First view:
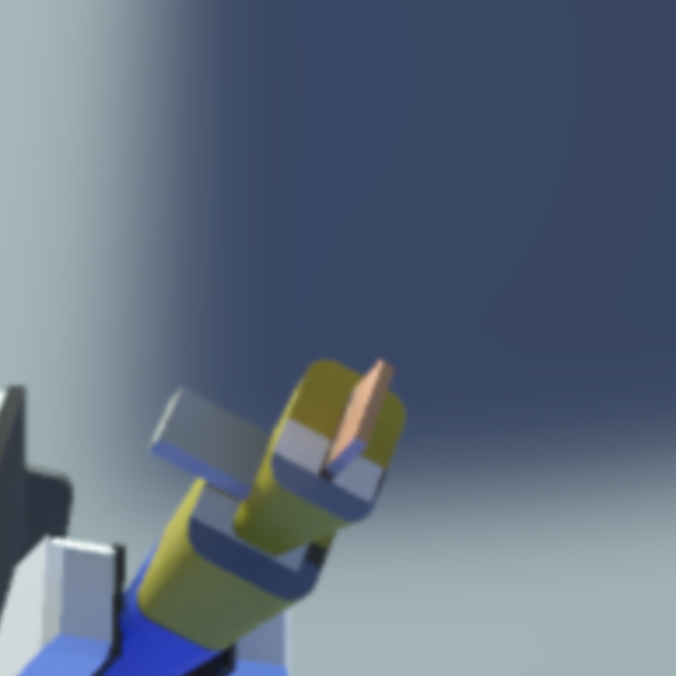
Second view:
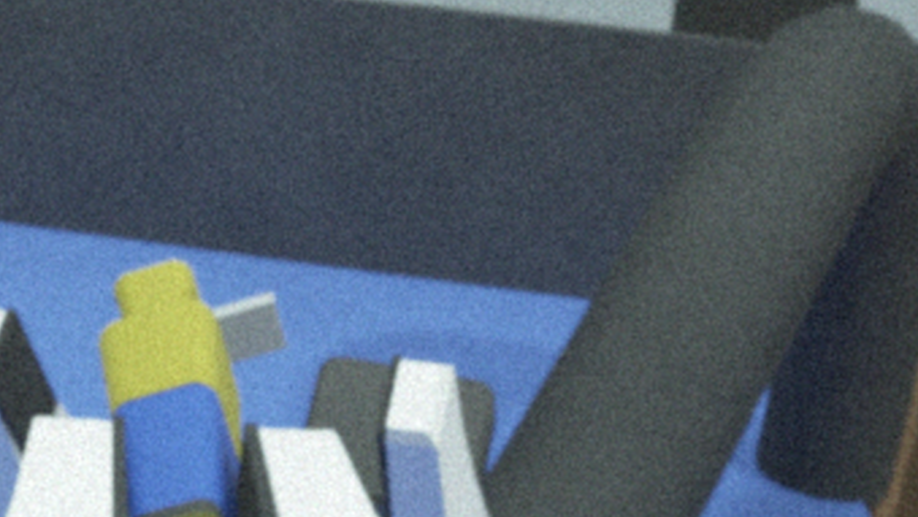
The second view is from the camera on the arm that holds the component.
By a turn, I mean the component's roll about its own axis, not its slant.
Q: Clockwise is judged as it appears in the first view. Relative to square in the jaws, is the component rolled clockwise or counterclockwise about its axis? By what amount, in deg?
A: 20.7 degrees clockwise
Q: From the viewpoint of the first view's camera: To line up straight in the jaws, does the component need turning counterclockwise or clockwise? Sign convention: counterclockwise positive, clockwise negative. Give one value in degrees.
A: +20.7
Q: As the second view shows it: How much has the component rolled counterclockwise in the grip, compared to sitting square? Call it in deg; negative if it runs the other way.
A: +20.7
